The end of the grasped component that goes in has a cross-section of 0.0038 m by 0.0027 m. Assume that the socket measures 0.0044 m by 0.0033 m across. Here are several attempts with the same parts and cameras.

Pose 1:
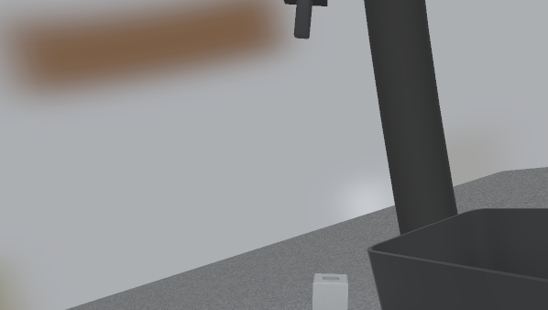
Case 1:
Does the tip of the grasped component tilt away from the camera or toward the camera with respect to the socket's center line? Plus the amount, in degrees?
Toward, 7°

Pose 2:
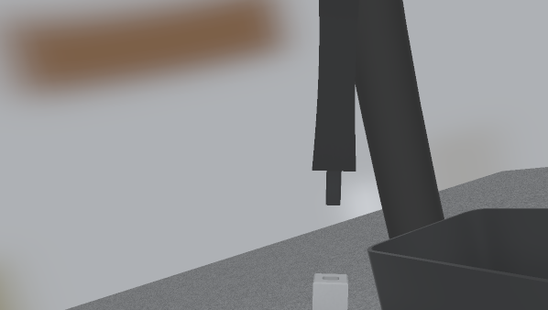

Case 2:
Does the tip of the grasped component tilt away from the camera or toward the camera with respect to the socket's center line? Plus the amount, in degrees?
0°

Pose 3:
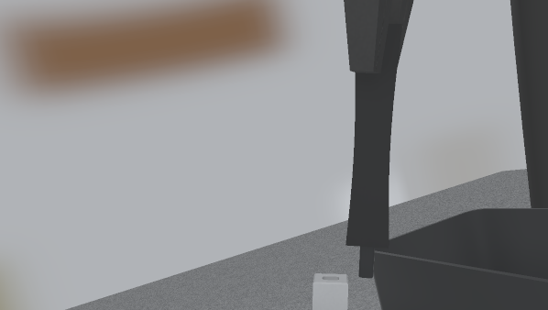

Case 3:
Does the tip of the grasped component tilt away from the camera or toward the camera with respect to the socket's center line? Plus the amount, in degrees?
Away, 2°

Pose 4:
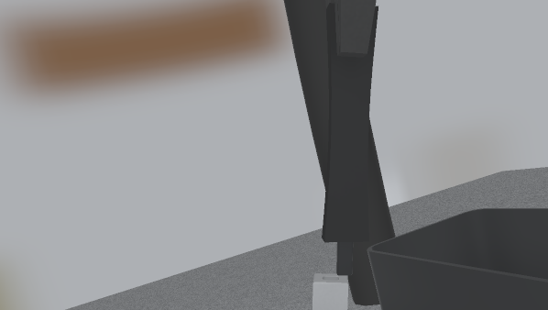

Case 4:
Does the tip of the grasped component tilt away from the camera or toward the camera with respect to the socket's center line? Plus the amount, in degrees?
0°

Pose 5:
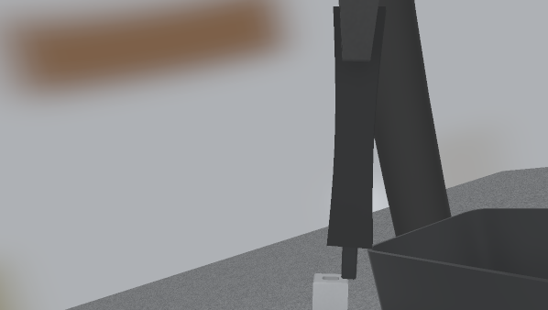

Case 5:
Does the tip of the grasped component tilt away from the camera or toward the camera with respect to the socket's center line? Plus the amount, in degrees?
Away, 5°

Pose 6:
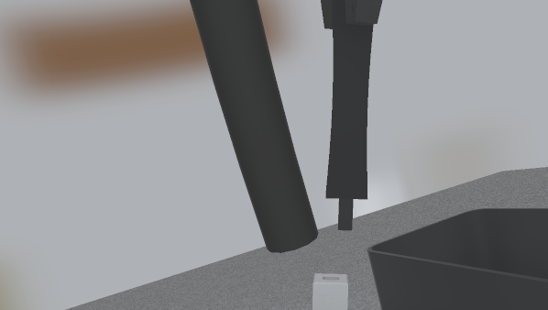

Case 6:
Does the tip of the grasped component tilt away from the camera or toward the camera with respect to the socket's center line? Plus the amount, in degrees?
Away, 3°

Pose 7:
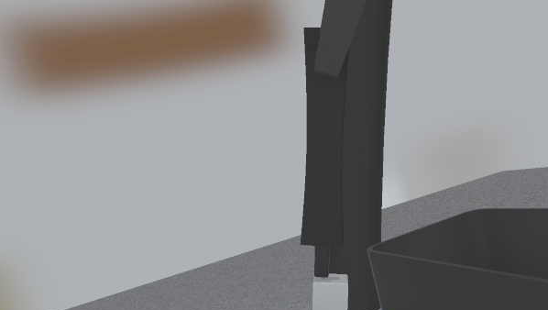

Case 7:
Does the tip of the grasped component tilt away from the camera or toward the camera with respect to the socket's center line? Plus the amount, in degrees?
0°

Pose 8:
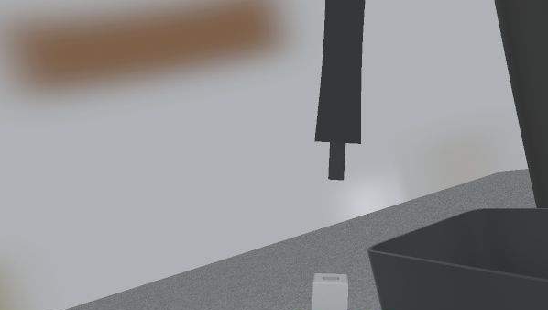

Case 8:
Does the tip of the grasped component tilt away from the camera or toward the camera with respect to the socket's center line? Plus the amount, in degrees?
0°
